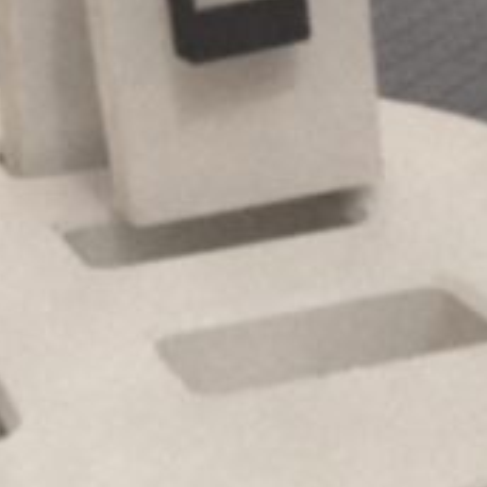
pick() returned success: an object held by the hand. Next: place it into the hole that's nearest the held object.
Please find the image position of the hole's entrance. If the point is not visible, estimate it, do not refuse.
(208, 220)
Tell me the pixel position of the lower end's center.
(247, 188)
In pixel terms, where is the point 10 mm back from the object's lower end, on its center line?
(239, 124)
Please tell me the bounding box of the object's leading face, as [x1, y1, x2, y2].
[114, 150, 388, 228]
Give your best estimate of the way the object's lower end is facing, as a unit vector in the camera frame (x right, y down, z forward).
[0.15, 0.92, 0.36]
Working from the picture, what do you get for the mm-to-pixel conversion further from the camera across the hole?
2.4
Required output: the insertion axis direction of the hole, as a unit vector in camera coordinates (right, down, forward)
[0.07, 0.91, 0.41]
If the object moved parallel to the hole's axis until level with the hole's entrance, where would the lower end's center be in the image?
(248, 200)
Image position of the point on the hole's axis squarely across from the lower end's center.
(207, 207)
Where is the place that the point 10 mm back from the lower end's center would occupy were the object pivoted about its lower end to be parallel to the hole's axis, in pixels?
(245, 125)
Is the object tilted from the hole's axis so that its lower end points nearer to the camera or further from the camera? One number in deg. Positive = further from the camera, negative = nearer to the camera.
-3
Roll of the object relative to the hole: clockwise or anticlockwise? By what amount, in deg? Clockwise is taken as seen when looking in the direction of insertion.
clockwise, 8°
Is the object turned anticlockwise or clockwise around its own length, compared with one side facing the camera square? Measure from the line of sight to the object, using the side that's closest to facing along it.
anticlockwise
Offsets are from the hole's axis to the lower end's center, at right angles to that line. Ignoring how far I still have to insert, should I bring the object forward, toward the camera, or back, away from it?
I should bring it forward.
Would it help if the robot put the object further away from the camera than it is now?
No
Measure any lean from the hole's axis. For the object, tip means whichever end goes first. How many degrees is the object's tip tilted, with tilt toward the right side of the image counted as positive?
5°
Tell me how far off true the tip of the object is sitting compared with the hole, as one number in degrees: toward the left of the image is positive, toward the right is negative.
-5°
